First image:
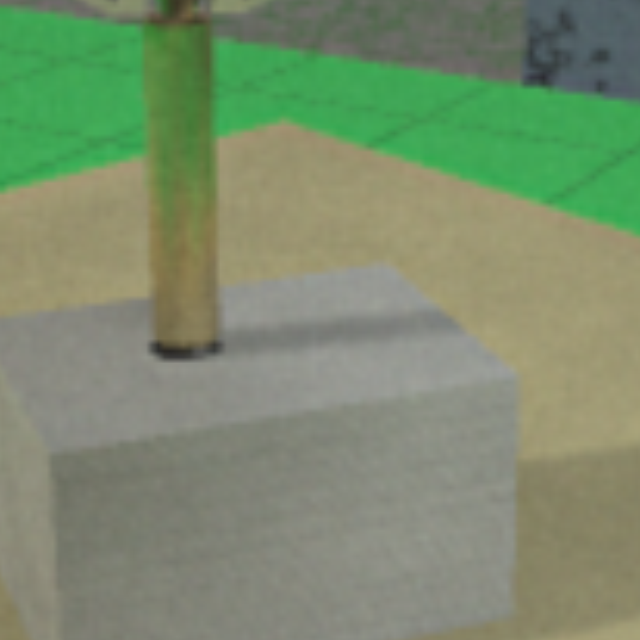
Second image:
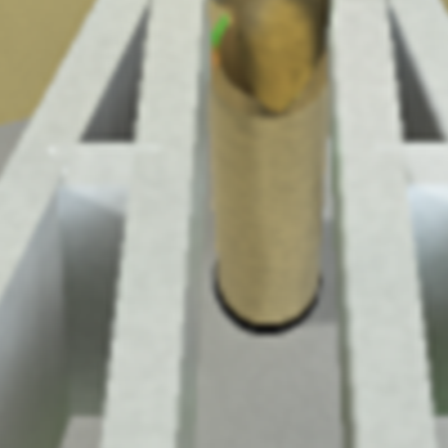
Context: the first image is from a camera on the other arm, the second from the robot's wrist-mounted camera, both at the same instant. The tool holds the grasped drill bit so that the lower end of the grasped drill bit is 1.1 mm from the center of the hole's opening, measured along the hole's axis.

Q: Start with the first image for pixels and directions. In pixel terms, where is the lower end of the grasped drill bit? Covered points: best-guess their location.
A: (186, 339)

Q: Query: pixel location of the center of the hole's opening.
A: (186, 347)

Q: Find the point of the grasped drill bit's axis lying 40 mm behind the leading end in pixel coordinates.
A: (178, 62)

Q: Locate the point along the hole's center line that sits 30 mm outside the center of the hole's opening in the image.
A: (179, 142)

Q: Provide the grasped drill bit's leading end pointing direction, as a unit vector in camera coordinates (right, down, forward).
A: [0.00, 0.94, 0.33]

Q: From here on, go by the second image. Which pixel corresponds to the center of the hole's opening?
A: (267, 278)

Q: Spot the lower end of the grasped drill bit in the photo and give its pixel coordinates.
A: (268, 273)

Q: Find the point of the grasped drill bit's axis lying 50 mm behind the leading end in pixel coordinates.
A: (269, 31)

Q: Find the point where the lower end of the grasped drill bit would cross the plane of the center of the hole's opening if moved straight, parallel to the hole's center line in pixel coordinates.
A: (268, 278)

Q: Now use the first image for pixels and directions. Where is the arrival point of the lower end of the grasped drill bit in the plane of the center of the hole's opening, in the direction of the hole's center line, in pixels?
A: (187, 347)

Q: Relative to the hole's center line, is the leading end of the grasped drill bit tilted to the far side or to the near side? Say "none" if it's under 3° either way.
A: none

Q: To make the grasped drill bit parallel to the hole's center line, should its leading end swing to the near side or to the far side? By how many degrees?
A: far side, 0.1°
